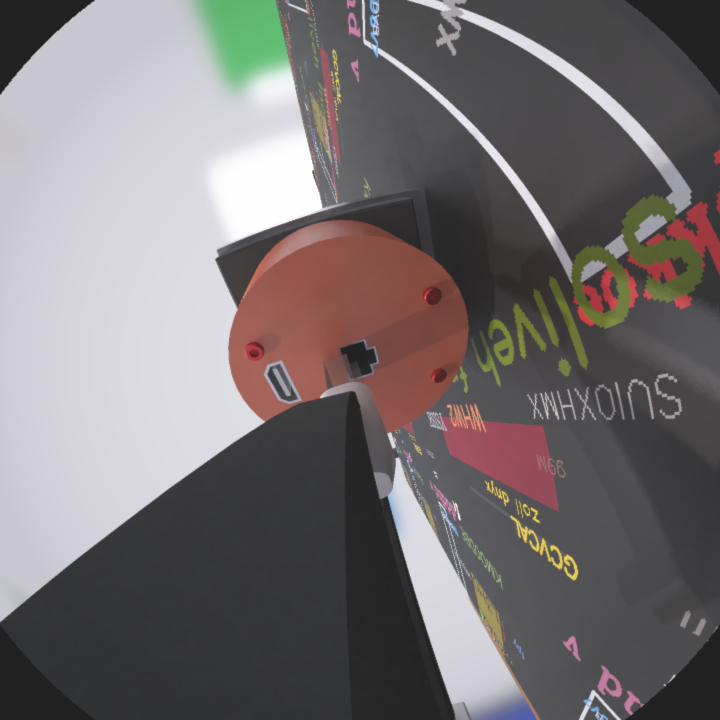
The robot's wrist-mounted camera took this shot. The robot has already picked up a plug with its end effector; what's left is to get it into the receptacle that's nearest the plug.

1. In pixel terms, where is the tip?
[340, 373]
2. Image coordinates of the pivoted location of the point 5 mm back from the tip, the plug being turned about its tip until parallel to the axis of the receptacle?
[343, 384]
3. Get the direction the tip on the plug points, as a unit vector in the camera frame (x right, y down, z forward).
[-0.18, -0.48, 0.86]
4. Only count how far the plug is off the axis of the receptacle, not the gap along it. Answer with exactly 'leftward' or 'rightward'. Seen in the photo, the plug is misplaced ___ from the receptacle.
leftward
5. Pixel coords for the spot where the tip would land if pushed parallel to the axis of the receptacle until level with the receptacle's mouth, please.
[339, 369]
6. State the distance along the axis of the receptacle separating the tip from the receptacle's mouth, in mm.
2.2 mm
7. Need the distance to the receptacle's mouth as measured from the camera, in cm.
8.1 cm
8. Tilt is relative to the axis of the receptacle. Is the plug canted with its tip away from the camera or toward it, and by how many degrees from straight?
Tip away from the camera, 6°
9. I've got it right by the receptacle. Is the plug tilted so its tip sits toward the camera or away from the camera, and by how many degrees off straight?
Tip away from the camera, 6°
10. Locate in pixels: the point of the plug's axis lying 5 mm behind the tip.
[342, 383]
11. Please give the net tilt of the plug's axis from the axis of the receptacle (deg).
6 degrees
